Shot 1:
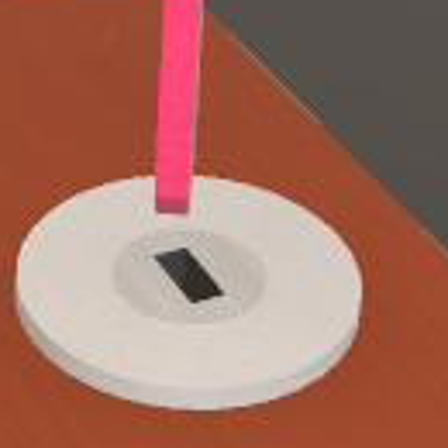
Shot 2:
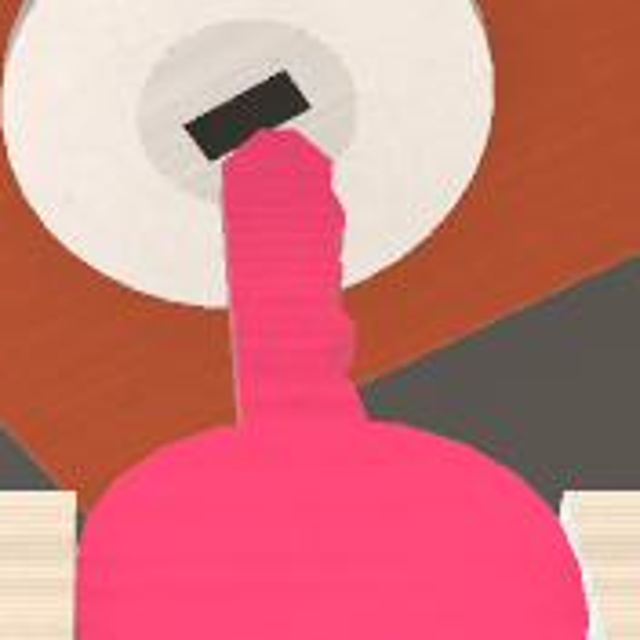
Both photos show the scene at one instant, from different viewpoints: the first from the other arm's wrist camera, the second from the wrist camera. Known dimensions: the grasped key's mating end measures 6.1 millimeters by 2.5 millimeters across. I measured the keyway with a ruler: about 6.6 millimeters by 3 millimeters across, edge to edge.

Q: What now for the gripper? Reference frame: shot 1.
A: Turn the grasped key 33.4° counterclockwise, as seen from its back end. Shift the grasped key 0.2 cm right and 0.1 cm closer to the camera. Then guide it straight in.
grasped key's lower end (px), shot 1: [172, 207]
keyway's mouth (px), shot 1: [188, 275]
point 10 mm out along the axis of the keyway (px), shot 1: [197, 171]
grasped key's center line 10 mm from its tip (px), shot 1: [179, 98]
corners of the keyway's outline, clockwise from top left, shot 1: [152, 256], [185, 247], [226, 294], [191, 304]
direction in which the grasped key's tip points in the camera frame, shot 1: [-0.02, 0.81, 0.59]
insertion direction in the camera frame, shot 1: [-0.03, 0.80, 0.60]
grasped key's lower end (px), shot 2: [276, 149]
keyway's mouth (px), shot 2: [246, 116]
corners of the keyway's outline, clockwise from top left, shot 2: [181, 125], [284, 68], [312, 107], [210, 162]
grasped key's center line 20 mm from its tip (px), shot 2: [302, 396]
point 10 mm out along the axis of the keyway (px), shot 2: [254, 227]
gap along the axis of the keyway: 0.5 cm
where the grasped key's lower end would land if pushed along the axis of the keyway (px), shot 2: [271, 89]
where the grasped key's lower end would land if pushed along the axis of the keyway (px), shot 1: [168, 263]
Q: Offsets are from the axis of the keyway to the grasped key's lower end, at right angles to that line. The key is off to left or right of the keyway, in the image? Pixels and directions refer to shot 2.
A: Right
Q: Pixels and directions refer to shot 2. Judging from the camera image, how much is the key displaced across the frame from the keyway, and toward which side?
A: 1 mm toward the right
